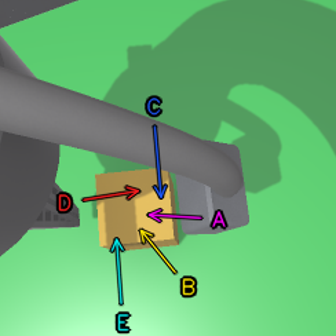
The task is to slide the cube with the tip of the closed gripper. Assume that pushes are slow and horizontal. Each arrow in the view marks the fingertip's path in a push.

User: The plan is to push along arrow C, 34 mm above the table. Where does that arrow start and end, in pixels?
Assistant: From (154, 126) to (161, 197)

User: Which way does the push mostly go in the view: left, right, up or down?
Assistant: down

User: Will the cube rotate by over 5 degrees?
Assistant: Yes
